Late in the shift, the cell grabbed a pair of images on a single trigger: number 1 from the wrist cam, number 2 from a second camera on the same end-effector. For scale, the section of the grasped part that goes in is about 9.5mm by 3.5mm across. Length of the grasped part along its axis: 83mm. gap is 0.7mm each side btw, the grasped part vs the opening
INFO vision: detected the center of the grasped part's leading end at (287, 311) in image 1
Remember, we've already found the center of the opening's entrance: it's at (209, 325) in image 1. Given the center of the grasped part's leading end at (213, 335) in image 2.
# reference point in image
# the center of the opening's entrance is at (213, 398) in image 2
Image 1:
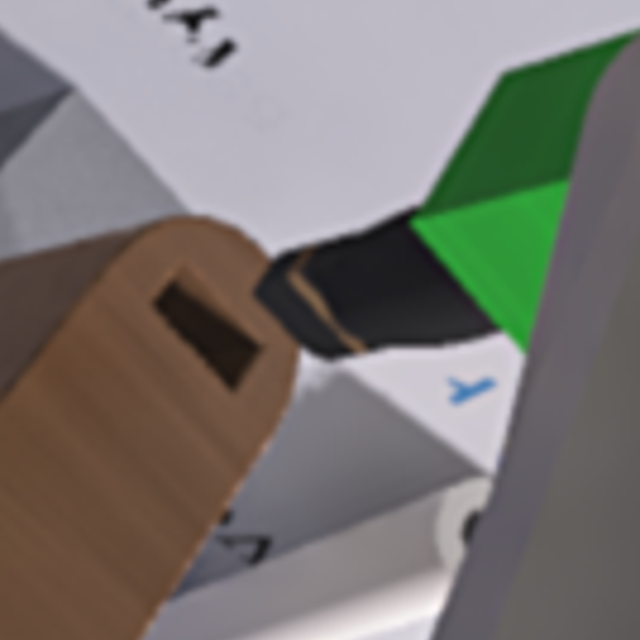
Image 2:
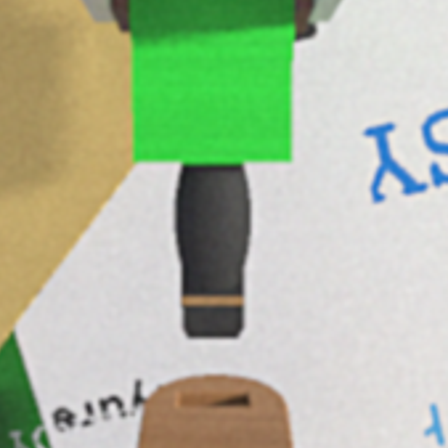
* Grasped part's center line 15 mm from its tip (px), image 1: (417, 279)
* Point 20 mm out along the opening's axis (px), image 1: (367, 293)
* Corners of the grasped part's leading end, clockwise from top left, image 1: (267, 267), (323, 329), (307, 355), (250, 293)
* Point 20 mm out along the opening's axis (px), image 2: (213, 275)
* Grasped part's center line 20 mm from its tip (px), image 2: (212, 207)
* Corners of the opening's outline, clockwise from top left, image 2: (178, 391), (248, 391), (249, 406), (177, 406)
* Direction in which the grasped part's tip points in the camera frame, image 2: [0.00, 0.98, 0.20]
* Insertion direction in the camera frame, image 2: [0.00, 0.97, 0.24]
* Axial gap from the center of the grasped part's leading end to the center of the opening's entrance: 10 mm
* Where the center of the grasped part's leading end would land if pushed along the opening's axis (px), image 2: (213, 399)
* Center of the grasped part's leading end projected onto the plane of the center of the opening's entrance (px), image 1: (207, 327)
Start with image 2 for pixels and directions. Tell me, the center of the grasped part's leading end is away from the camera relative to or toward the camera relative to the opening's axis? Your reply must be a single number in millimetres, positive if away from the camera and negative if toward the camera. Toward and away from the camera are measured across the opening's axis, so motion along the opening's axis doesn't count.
0
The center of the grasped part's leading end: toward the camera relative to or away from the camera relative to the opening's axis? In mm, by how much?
0 mm
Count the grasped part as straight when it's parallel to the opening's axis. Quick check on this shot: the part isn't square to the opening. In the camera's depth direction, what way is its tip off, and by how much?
Toward the camera, 2°
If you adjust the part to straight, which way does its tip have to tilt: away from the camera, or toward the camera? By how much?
Away from the camera, 2 degrees
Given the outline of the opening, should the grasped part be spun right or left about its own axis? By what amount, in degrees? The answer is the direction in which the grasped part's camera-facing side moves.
0 degrees
